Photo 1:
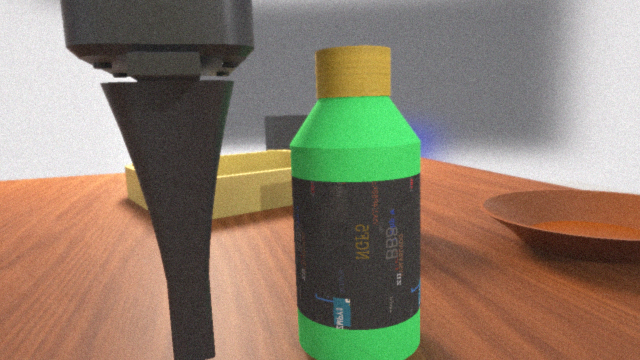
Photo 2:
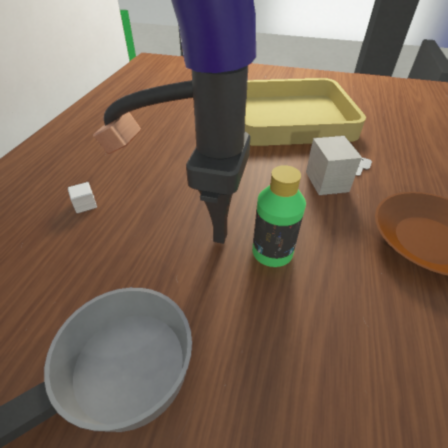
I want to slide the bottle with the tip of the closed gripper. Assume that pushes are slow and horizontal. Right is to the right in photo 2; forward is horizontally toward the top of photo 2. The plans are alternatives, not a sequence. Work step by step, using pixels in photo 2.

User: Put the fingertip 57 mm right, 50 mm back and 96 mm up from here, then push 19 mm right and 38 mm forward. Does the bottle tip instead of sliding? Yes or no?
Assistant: Center of mass: (277, 222)
Path: (283, 207) to (297, 182)
The push is 103 mm up, and the edge of the base is 25 mm past the center of mass.
Tipping takes table friction over about 0.2, and most tables have more.
Answer: Yes

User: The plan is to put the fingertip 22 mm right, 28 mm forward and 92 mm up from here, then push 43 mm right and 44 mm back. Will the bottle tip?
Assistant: Center of mass: (277, 222)
Path: (240, 161) to (286, 187)
The push is 99 mm up, and the edge of the base is 25 mm past the center of mass.
Tipping takes table friction over about 0.3, and most tables have more.
Answer: Yes
